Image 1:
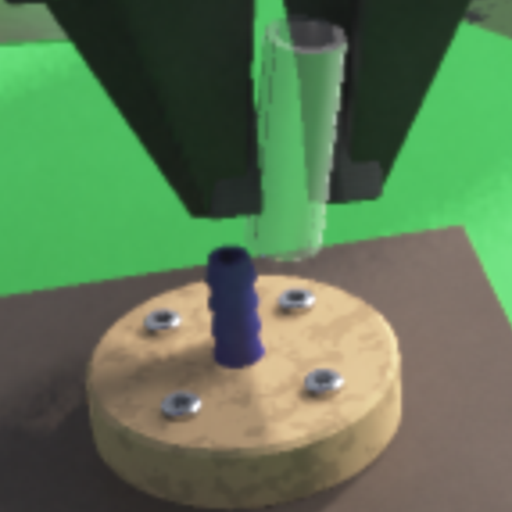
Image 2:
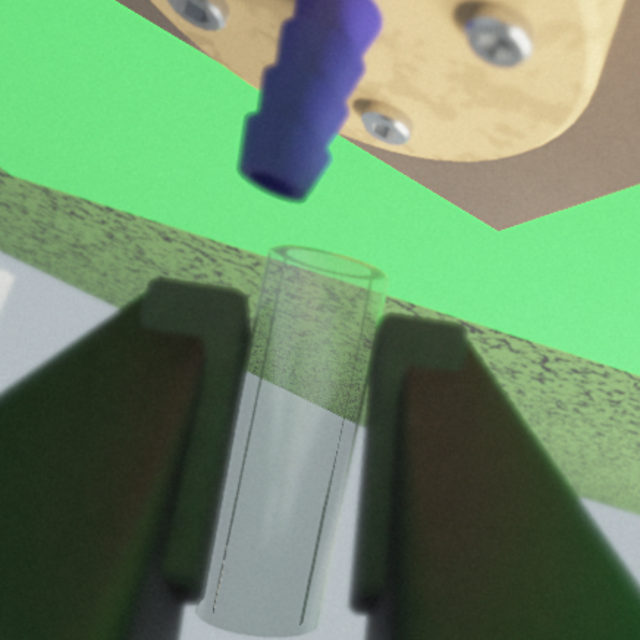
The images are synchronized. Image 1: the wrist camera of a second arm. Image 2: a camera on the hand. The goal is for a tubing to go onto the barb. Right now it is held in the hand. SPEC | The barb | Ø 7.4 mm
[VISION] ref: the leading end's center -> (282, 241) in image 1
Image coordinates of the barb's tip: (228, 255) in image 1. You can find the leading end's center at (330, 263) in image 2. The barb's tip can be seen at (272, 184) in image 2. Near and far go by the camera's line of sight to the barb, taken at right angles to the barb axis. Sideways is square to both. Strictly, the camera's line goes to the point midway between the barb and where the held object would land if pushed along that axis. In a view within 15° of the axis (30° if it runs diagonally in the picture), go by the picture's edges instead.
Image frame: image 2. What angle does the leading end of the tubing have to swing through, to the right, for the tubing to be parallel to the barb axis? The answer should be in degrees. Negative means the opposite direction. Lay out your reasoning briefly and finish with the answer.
Leading end at (330, 263)
30 mm back along its center line: (262, 594)
If it were straight, that would be at (209, 591)
The difference has a component of 53.8 px to the right
At about 11.93 px/mm, that's 53.8 / 11.93 = 4.5 mm
Its back end leans asin(4.5 / 30) = 9° that way, so its leading end points to the left
So: 9

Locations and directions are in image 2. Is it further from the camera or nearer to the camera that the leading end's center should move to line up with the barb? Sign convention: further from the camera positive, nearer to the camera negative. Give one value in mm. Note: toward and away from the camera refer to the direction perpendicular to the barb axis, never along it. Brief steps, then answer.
Image 2: leading end at (330, 263), barb at (272, 184)
Image 1: leading end at (282, 241), barb at (228, 255)
Let g be the gap along the axis, d the offset away from image 2's camera, and s the offset to the right in image 2
s ≈ 6.6 mm
In image 2 it looks 4.0 mm out along the axis: 0.95 g + 0.33 d - 0.02 s = 4.0
In image 1 it looks 1.2 mm out along the axis: 0.85 g - 0.5 d + 0.15 s = 1.2
Solving: g = 2.8 mm, d = 4.4 mm
So: -4.4

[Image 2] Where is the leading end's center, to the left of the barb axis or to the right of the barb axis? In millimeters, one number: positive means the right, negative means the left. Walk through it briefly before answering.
Leading end at (330, 263), barb at (272, 184)
Gap along the axis ≈ 2.8 mm
Pushed straight on, it lands at (341, 234)
Its miss has a component of 82.1 px to the right
Scale that way ≈ 12.45 px/mm
Offset = 82.1 / 12.45 = 6.6 mm
So: 6.6

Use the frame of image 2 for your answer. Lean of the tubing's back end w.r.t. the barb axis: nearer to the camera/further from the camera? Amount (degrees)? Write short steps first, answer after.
If it were straight, the tubing would be seen about 75° from end-on
It's seen about 80° from end-on
Its back end leans 80 - 75 = 5° further from the camera, so its leading end points nearer to the camera
So: 5 degrees further

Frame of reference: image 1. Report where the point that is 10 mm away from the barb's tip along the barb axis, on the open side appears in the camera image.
(222, 193)

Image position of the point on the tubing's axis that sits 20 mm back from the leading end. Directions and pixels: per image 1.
(296, 114)

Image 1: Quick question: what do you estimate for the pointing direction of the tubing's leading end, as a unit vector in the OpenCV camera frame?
[-0.09, 0.86, 0.50]

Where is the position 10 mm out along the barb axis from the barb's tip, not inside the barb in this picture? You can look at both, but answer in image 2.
(227, 299)

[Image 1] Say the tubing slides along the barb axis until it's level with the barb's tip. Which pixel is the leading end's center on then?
(284, 258)
